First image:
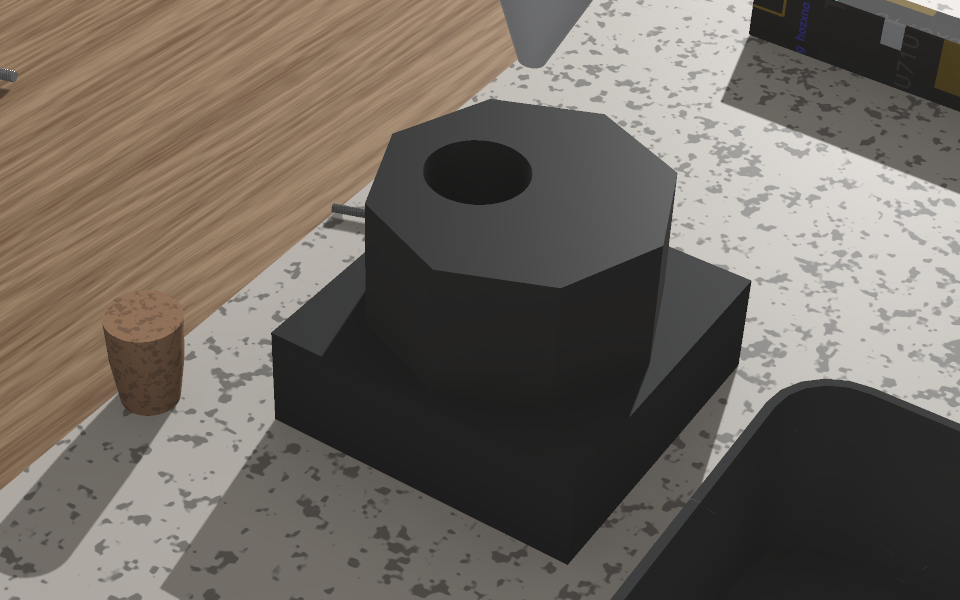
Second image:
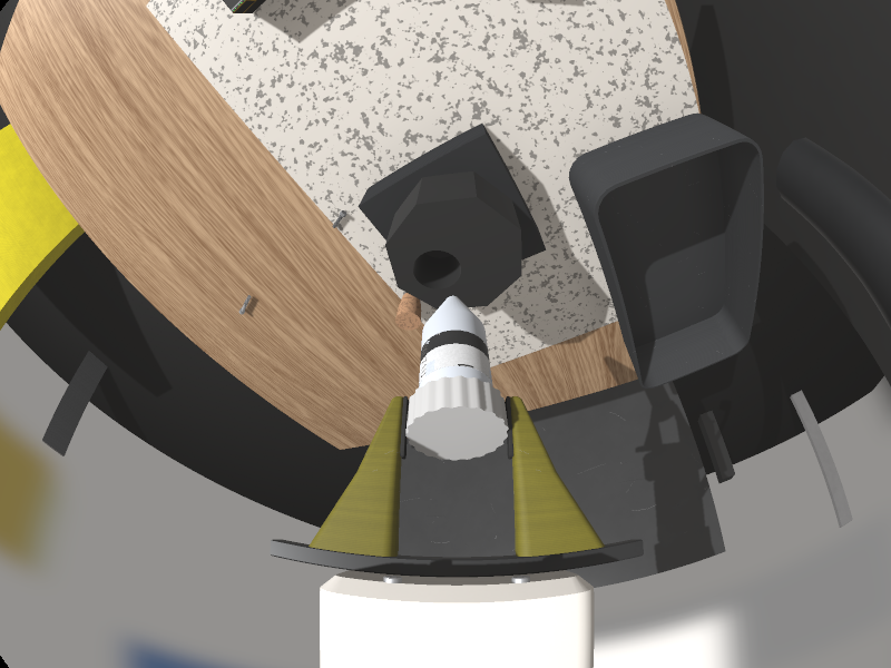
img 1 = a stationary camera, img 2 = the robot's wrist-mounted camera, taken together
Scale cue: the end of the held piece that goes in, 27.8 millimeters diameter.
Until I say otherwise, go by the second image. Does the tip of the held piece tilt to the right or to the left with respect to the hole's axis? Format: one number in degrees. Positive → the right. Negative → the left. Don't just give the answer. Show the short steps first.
Tip at (452, 301)
50 mm back along its center line: (455, 377)
If it were straight, that would be at (451, 385)
The difference has a component of 2.9 px to the right
At about 2.55 px/mm, that's 2.9 / 2.55 = 1.1 mm
Its back end leans asin(1.1 / 50) = 1° that way, so its tip points to the left
So: -1
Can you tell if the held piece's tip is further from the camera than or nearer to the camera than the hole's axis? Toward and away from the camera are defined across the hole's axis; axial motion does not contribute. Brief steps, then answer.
The second image: tip at (452, 301), hole at (437, 270)
The first image: tip at (531, 60), hole at (477, 171)
Let g be the gap along the axis, d the offset away from the second image's camera, and s the offset to the right in the second image
s ≈ 9.2 mm
In the second image it looks 14.7 mm out along the axis: 0.59 g + 0.8 d - 0.03 s = 14.7
In the first image it looks 27.9 mm out along the axis: 0.81 g - 0.25 d - 0.53 s = 27.9
Solving: g = 37.7 mm, d = -9.1 mm
So: Nearer
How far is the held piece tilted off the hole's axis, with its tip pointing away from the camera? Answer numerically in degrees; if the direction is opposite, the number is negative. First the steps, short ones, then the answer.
Tip at (452, 301)
50 mm back along its center line: (455, 377)
If it were straight, that would be at (451, 385)
The difference has a component of 7.2 px nearer to the camera
At about 1.47 px/mm, that's 7.2 / 1.47 = 4.9 mm
Its back end leans asin(4.9 / 50) = 6° that way, so its tip points further from the camera
So: 6
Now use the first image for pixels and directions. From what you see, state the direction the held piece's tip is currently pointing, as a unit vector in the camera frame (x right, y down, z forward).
[-0.13, 0.77, 0.62]
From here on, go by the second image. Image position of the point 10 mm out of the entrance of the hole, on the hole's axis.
(436, 280)
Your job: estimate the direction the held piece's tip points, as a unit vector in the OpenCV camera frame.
[-0.03, -0.66, 0.75]
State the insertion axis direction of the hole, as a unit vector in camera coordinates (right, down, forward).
[0.00, -0.73, 0.68]
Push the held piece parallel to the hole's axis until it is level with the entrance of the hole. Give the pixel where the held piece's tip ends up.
(453, 258)
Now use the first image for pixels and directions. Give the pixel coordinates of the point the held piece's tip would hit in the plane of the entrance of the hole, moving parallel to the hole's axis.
(524, 183)
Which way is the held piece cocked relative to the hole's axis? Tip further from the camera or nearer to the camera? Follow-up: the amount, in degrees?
Nearer, 1 degree
